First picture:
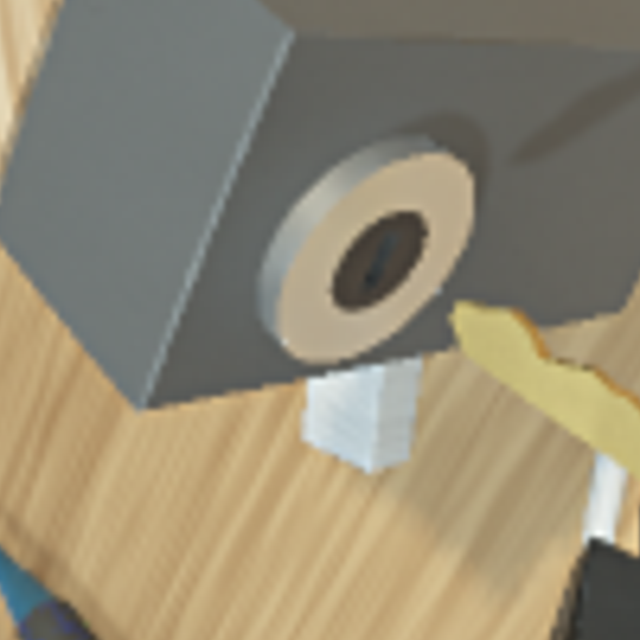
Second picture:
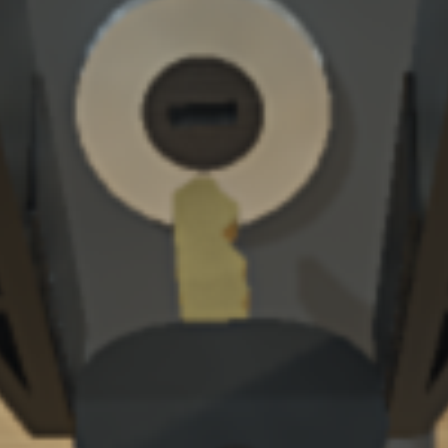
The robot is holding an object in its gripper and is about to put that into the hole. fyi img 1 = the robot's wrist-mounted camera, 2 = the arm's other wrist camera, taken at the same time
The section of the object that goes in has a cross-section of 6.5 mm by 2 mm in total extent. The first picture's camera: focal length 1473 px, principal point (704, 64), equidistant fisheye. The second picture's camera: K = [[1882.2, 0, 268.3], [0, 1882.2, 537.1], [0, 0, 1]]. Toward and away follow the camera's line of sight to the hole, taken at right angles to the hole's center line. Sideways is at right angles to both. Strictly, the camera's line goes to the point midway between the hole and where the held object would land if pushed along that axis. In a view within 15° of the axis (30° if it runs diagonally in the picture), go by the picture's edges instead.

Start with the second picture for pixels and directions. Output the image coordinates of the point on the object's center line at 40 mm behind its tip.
(231, 425)
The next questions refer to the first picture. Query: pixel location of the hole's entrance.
(379, 261)
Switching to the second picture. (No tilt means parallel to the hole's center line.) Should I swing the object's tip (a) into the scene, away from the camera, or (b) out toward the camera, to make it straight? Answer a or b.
a
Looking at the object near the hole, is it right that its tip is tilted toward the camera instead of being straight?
Yes
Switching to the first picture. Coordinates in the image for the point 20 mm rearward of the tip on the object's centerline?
(616, 419)
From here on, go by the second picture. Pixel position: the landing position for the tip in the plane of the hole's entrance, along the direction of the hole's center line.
(204, 150)
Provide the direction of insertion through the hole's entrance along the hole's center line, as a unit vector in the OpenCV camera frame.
[-0.01, -0.59, 0.81]
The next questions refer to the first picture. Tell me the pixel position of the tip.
(460, 308)
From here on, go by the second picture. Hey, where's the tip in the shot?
(203, 186)
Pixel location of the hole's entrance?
(203, 114)
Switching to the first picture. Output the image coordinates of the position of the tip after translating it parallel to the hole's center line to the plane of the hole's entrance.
(405, 259)
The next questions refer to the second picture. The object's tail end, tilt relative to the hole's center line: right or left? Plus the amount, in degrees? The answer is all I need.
right, 4 degrees
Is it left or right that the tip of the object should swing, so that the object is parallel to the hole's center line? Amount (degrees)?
right, 4 degrees
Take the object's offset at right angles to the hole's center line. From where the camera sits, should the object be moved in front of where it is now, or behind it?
in front
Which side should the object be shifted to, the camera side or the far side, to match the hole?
The camera side, 3.9 mm.
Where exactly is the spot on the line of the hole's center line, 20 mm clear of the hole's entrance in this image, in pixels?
(199, 203)
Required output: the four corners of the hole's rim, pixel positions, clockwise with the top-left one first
(167, 105), (236, 101), (238, 123), (169, 127)
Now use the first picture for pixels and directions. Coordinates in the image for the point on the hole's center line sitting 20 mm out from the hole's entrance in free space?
(516, 385)
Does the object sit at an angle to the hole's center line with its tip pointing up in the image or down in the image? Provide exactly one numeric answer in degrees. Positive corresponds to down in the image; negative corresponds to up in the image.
5
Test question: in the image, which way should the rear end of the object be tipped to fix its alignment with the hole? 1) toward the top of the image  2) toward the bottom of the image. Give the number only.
2
